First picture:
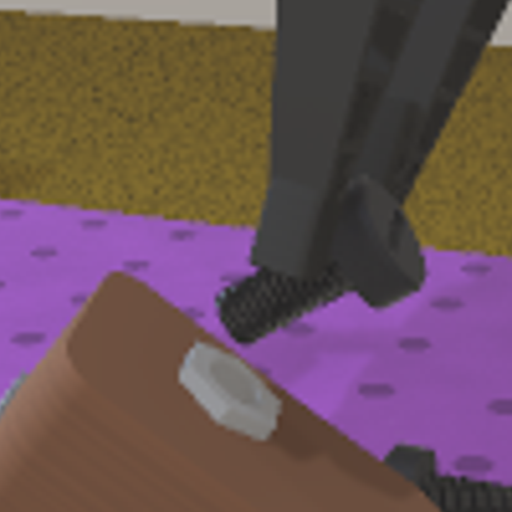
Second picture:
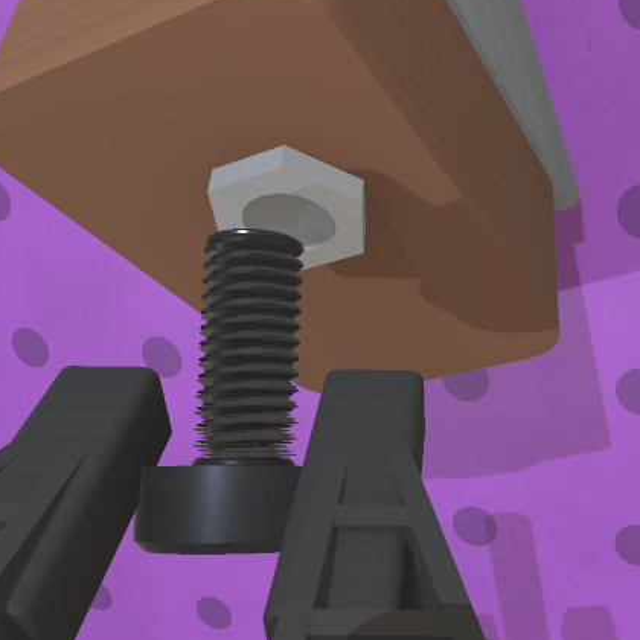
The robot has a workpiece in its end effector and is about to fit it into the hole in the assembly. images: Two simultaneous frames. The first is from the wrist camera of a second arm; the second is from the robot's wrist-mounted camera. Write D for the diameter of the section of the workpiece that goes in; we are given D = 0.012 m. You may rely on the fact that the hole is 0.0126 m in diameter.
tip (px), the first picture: (233, 319)
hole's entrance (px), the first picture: (236, 383)
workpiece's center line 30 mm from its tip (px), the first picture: (366, 246)
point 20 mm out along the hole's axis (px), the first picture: (301, 307)
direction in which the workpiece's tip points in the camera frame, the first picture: [-0.87, 0.46, 0.14]
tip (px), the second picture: (255, 242)
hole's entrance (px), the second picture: (289, 223)
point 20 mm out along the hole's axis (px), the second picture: (268, 351)
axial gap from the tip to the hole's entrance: 9.2 mm
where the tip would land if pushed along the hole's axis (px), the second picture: (266, 184)
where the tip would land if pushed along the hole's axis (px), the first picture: (204, 354)
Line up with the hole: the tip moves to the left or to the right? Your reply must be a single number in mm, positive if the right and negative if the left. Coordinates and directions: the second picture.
3.8
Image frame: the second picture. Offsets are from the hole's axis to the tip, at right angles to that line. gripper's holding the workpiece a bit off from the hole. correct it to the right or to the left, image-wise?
to the right
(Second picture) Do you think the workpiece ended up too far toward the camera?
Yes
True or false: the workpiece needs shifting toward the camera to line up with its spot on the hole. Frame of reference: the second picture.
False
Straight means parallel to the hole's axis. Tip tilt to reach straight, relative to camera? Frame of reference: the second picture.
19° away from the camera.
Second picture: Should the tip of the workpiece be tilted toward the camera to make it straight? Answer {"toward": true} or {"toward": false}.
{"toward": false}
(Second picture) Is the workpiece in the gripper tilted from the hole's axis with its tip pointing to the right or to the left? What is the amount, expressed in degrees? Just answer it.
left, 7 degrees
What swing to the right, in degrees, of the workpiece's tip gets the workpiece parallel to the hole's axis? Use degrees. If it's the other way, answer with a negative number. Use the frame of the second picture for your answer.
7
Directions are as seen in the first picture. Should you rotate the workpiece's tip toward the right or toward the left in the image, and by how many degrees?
Toward the right, 20°
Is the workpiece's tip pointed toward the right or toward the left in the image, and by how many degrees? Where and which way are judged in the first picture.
Toward the left, 20°
